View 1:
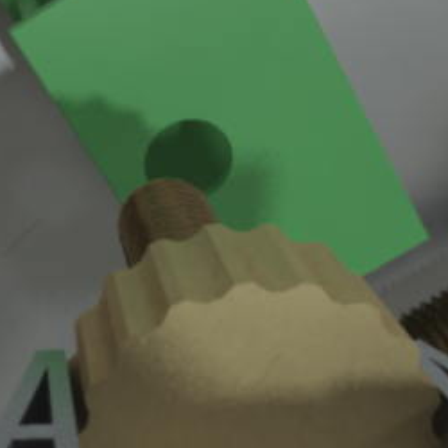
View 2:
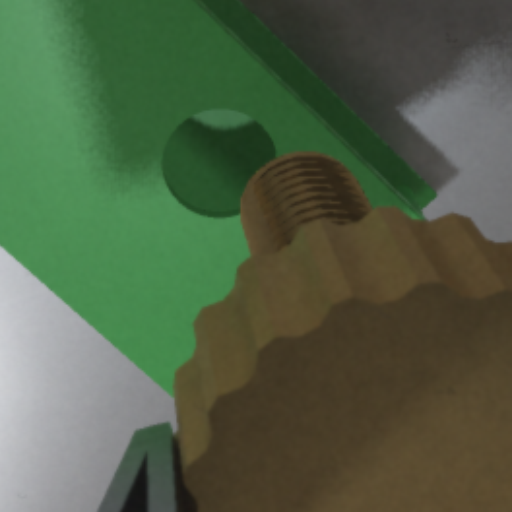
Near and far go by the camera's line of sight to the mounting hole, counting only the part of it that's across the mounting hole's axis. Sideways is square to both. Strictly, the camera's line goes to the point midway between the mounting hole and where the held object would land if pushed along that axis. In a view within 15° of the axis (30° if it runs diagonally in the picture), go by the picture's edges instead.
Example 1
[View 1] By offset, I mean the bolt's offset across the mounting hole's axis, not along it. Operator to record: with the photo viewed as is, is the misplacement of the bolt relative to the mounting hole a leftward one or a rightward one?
Leftward
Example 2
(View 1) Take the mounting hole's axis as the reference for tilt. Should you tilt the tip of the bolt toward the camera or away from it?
toward
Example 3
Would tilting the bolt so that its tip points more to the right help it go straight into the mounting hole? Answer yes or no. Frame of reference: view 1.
no
